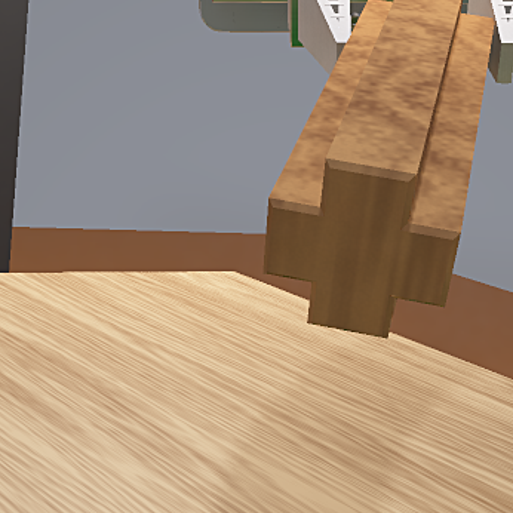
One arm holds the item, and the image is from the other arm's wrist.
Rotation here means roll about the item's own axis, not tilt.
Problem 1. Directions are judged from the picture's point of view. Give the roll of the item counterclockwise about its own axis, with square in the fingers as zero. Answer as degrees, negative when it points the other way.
-5.3
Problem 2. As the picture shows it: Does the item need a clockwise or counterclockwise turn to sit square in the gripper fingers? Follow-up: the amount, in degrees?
counterclockwise, 5.3°
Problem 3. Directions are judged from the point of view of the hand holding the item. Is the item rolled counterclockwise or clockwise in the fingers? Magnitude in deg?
counterclockwise, 5.3°
